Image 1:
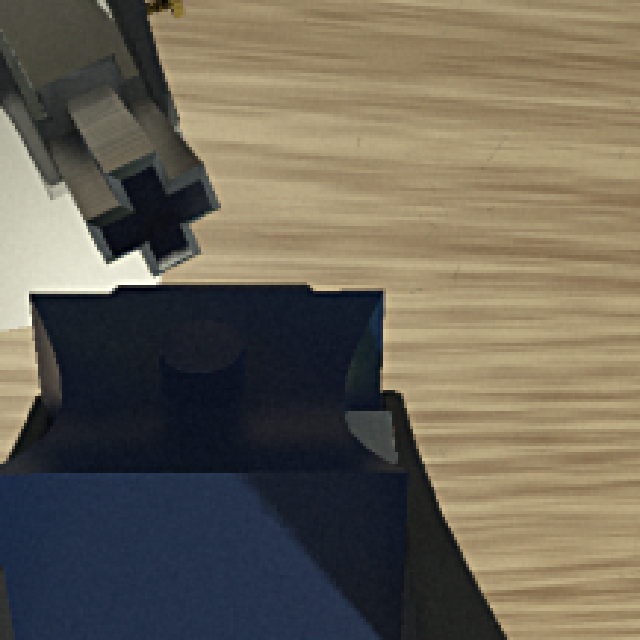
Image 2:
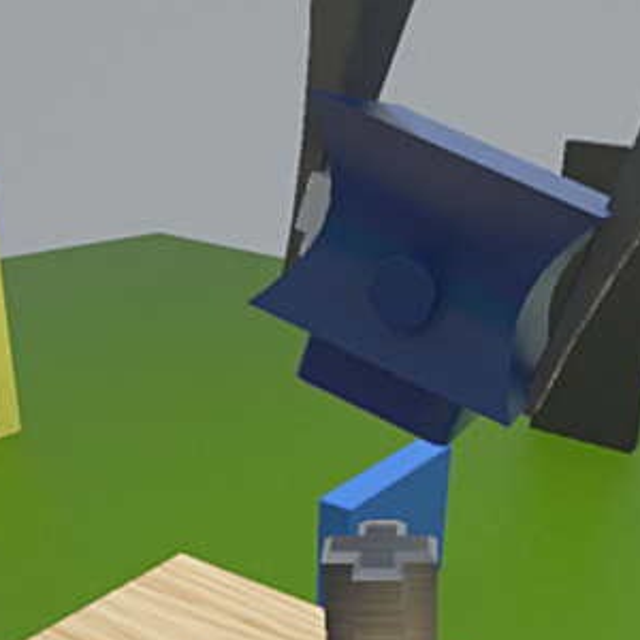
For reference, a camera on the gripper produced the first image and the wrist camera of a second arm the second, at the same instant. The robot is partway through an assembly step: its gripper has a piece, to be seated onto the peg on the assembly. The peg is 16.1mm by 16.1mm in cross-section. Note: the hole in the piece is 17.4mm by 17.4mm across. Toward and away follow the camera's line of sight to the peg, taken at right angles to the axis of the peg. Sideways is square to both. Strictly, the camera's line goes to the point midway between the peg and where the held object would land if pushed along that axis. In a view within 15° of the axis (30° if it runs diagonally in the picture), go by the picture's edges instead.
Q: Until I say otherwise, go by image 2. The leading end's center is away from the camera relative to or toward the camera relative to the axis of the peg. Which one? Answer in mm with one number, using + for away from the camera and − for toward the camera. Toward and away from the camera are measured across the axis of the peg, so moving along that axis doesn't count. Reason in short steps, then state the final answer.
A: Image 2: leading end at (394, 394), peg at (379, 543)
Image 1: leading end at (215, 364), peg at (157, 218)
Let g be the gap along the axis, d the offset away from image 2's camera, and s the offset to the right in image 2
s ≈ 2.7 mm
In image 2 it looks 21.1 mm out along the axis: 0.88 g + 0.48 d - 0.01 s = 21.1
In image 1 it looks 17.6 mm out along the axis: 0.48 g + 0.88 d - 0.07 s = 17.6
Solving: g = 18.5 mm, d = 10.1 mm
Answer: 10.1

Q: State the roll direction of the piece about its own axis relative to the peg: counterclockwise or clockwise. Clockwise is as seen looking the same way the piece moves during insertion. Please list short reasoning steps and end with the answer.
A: Across its leading end, its midline runs from (324, 360) to (466, 428)
Matched to the peg, that would run from (318, 366) to (469, 420)
So it's rolled about 18° clockwise
Answer: Clockwise

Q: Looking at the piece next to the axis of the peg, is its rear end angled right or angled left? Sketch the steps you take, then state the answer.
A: Leading end at (394, 394)
30 mm back along its center line: (473, 188)
If it were straight, that would be at (389, 172)
The difference has a component of 83.5 px right
At about 7.77 px/mm, that's 83.5 / 7.77 = 10.7 mm
Its rear end leans asin(10.7 / 30) = 21° that way, so its leading end points left
Answer: Right

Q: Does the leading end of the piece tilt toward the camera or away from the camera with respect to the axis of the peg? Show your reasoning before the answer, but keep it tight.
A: If it were straight, the piece would be seen about 71° from end-on
It's seen about 70° from end-on
Its rear end leans 71 - 70 = 1° toward the camera, so its leading end points away from the camera
Answer: Away
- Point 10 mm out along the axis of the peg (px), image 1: (179, 252)
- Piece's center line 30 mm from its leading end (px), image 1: (201, 567)
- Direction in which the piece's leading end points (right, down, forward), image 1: [0.01, -0.44, 0.90]
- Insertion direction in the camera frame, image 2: [0.00, 0.90, 0.43]
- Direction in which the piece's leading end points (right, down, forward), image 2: [-0.36, 0.84, 0.41]
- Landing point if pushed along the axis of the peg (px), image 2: (397, 509)
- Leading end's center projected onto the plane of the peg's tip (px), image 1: (171, 291)

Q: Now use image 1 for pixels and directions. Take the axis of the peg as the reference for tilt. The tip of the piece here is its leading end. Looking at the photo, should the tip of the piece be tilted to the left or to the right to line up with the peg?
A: To the left.

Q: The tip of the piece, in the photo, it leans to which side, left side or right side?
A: right
